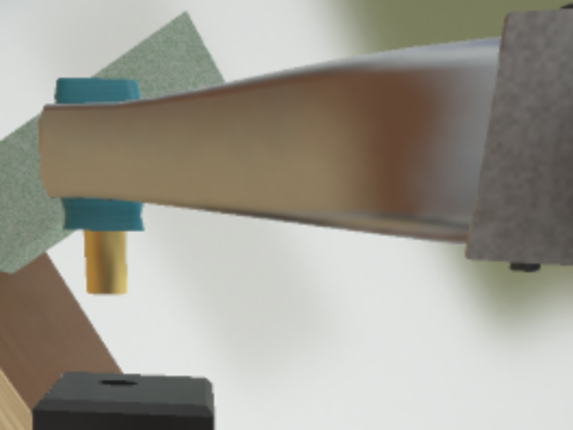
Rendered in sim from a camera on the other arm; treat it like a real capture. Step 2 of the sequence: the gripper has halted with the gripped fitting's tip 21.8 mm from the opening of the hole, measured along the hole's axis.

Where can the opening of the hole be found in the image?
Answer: x=117, y=382

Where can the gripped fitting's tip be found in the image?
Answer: x=107, y=293

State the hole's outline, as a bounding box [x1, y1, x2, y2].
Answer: [97, 380, 137, 385]

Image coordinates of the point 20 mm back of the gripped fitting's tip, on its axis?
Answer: x=103, y=201

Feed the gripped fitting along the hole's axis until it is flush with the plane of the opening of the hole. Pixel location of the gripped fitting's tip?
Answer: x=108, y=385

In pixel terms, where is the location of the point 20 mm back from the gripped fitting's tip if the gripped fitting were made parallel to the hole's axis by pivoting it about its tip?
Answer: x=106, y=201

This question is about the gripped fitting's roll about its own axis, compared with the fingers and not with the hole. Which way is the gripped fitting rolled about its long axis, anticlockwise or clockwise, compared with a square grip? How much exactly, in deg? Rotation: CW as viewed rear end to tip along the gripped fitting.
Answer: 27° anticlockwise

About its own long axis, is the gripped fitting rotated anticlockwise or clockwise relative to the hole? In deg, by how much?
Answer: 3° anticlockwise

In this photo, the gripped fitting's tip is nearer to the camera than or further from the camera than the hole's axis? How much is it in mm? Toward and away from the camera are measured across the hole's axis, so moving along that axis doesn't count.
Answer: Unclear from this view: probably between 8.0 mm nearer and 2.0 mm further. I'd look again from closer, or from another side.

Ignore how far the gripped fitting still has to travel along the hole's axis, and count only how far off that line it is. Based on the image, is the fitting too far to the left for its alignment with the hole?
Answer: Yes

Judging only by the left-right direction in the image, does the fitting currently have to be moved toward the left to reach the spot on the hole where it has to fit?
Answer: No

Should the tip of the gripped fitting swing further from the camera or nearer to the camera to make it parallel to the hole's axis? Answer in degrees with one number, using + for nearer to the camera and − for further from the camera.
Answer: 0
